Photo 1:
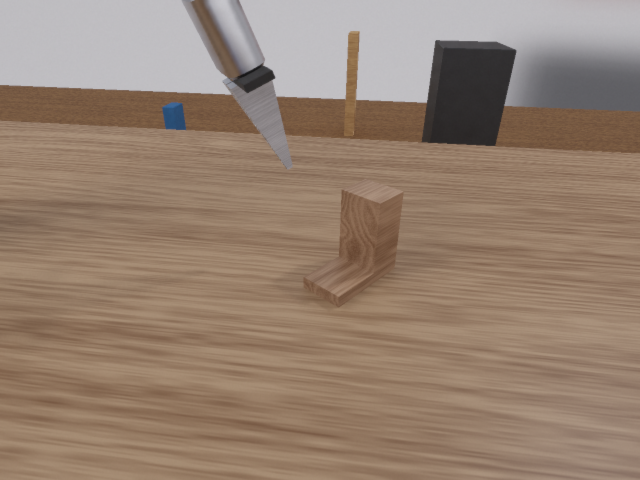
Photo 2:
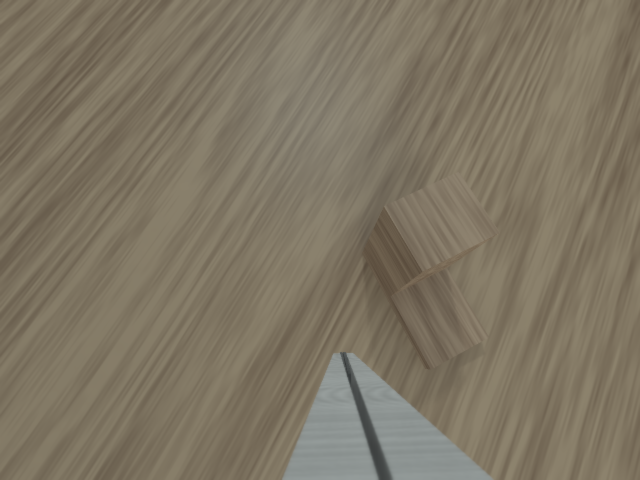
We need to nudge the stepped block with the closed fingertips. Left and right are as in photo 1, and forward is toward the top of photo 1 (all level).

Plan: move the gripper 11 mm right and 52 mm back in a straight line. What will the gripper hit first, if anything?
Nothing
